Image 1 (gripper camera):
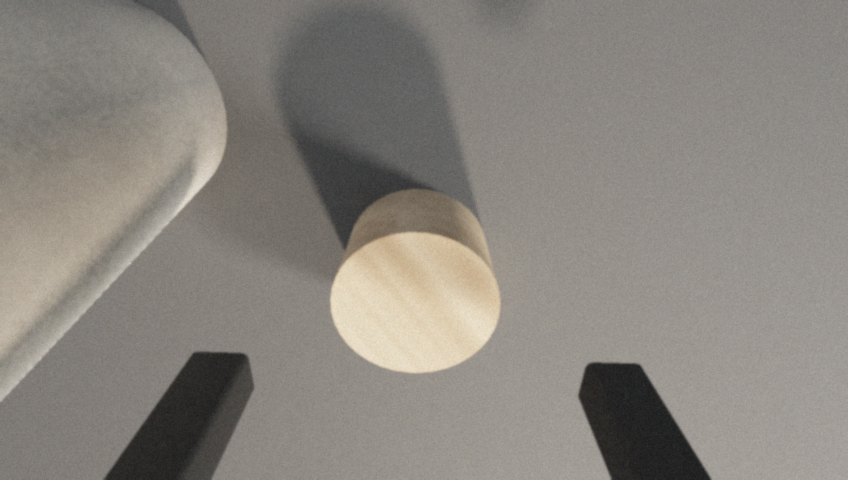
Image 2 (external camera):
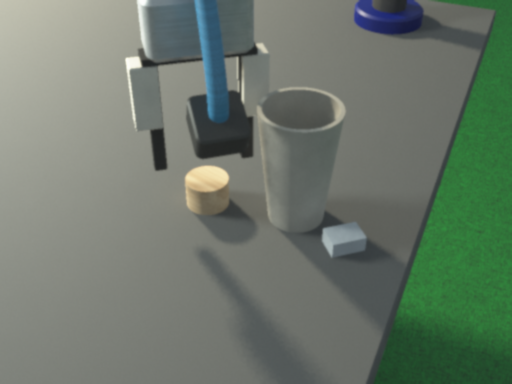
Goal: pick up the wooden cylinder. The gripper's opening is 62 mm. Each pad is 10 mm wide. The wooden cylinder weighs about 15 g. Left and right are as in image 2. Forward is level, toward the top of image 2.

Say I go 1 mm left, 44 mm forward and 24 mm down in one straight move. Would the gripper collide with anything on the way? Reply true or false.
false
